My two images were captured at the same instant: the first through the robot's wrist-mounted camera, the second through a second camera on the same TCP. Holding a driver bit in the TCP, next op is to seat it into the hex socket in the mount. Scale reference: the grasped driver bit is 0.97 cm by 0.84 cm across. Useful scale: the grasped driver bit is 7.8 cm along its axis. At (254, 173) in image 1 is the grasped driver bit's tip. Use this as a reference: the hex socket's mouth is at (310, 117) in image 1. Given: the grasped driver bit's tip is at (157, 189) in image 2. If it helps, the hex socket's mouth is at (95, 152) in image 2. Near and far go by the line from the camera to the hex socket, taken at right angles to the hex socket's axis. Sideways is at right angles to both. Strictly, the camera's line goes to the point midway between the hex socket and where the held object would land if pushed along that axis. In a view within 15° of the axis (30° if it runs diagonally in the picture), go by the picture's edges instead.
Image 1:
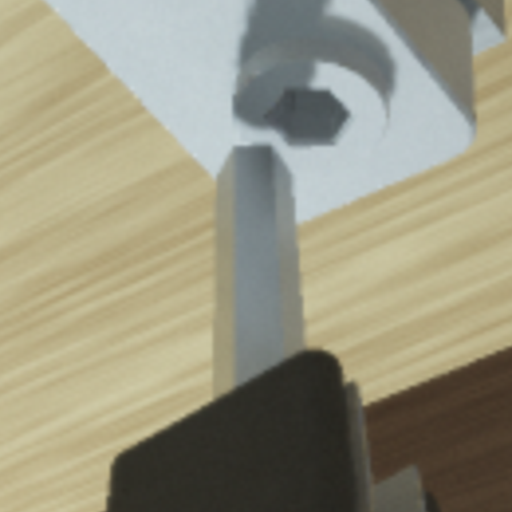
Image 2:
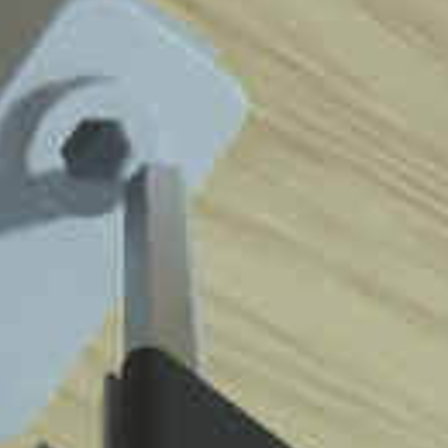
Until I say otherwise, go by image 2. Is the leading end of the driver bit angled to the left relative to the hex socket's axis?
No
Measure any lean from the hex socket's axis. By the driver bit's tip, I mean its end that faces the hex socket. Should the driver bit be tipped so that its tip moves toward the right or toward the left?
Its tip should move toward the left.
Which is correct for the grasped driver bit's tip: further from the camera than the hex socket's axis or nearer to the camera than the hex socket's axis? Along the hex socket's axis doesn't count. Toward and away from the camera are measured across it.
Further
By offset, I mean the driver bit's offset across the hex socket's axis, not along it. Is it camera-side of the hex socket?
No.
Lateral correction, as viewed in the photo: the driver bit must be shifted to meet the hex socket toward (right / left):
Left
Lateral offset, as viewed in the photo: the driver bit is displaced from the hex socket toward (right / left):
Right
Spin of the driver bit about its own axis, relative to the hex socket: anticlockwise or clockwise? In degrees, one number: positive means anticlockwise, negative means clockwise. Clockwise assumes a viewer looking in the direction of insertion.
-2
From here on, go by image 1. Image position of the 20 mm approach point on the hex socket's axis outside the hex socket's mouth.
(303, 234)
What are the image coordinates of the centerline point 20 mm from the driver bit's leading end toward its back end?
(256, 245)
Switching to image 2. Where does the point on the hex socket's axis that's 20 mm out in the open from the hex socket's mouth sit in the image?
(148, 206)
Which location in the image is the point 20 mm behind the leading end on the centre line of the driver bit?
(160, 255)
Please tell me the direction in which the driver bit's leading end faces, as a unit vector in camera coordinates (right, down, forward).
[0.00, -0.29, 0.96]
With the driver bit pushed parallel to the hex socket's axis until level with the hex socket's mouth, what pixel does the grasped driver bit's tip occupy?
(145, 177)
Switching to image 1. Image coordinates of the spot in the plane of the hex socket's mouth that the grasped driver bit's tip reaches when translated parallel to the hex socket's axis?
(256, 147)
